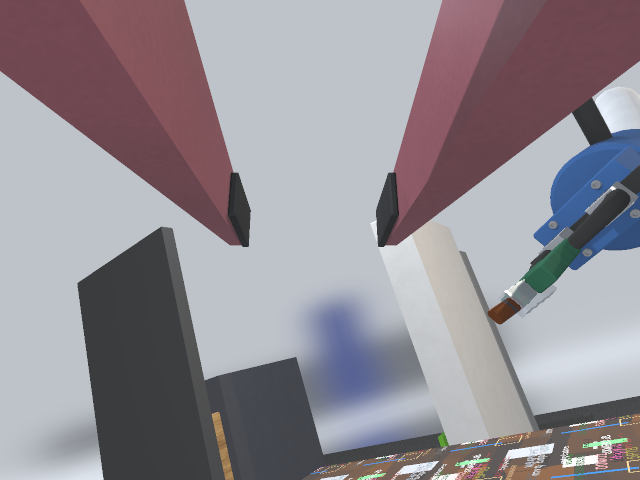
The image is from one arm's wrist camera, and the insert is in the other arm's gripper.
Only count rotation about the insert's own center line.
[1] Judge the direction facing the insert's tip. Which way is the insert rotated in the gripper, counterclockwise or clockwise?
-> Counterclockwise

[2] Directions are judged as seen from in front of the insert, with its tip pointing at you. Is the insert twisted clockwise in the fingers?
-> No
